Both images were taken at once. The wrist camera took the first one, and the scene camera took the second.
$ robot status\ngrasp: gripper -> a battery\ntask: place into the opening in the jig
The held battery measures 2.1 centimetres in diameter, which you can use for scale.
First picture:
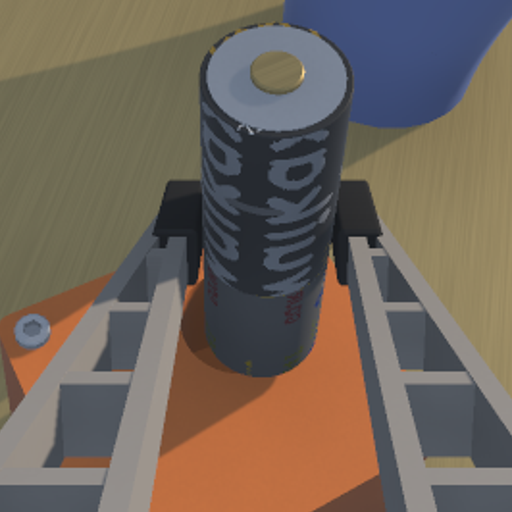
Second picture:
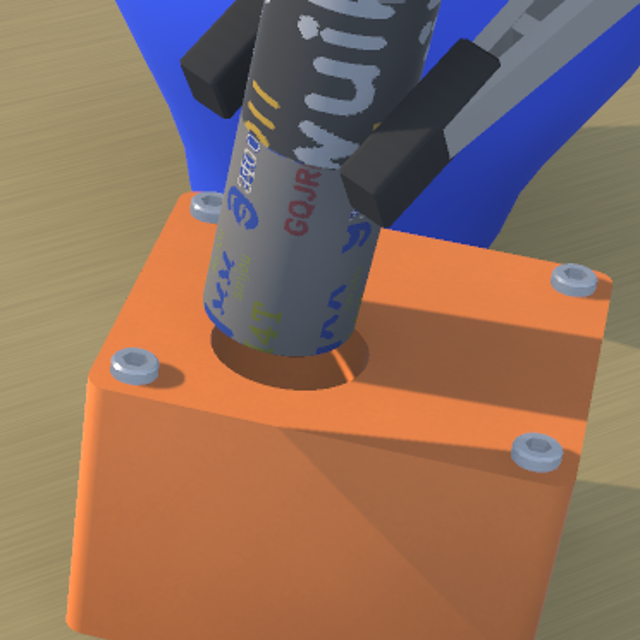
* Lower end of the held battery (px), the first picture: (261, 325)
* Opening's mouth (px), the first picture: (236, 320)
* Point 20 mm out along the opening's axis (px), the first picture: (248, 265)
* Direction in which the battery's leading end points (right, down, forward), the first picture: [-0.04, 0.65, 0.76]
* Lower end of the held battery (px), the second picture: (278, 311)
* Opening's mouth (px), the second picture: (289, 346)
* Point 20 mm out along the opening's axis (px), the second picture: (310, 214)
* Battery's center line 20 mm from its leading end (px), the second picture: (308, 186)
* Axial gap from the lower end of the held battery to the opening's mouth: 2.4 mm
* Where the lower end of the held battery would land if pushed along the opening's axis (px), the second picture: (276, 327)
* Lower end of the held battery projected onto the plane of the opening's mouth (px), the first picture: (259, 331)
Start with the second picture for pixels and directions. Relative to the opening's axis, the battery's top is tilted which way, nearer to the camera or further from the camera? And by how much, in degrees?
Nearer, 3°
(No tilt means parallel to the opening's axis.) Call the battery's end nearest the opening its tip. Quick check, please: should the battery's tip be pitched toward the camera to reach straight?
Yes
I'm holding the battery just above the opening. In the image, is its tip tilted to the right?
No
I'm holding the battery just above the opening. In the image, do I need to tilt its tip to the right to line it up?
Yes
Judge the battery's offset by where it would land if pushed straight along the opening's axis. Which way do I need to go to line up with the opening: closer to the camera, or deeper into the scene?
Closer to the camera.
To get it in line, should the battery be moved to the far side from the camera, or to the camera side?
To the camera side, 4.3 mm.
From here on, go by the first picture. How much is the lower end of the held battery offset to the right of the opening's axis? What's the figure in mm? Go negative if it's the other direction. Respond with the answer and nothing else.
+4.7
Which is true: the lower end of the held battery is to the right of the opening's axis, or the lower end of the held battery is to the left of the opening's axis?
Right
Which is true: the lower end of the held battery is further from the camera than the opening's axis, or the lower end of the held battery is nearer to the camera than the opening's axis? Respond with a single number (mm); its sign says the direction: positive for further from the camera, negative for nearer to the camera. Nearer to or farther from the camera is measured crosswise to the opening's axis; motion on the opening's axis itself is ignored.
-1.2
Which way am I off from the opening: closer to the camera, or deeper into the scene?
Closer to the camera.
